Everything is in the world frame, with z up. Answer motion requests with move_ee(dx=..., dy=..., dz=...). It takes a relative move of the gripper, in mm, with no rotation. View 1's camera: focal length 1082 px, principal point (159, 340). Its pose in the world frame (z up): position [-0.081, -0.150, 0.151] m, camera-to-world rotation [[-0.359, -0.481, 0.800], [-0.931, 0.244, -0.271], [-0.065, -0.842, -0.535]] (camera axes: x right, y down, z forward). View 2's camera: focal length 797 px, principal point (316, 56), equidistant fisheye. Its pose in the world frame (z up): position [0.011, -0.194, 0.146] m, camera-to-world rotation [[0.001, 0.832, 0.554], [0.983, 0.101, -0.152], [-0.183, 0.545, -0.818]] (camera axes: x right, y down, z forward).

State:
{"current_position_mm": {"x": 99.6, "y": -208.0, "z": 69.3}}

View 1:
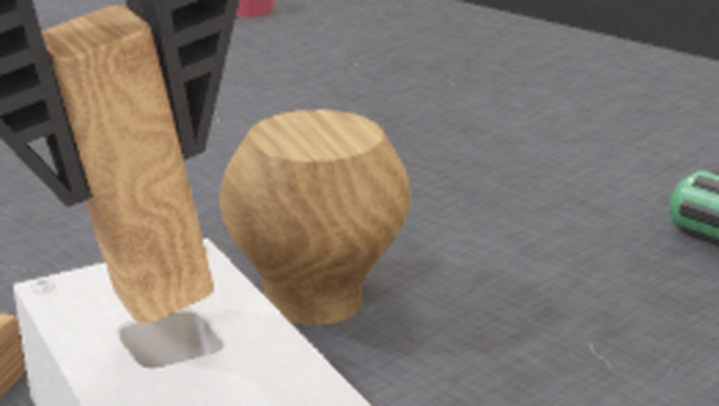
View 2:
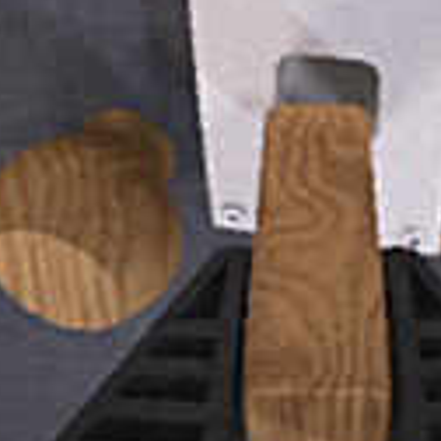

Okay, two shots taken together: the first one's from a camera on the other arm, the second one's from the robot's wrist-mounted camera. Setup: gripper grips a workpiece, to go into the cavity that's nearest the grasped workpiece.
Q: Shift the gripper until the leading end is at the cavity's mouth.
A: move_ee(dx=-2.0, dy=0.0, dz=-9.9)
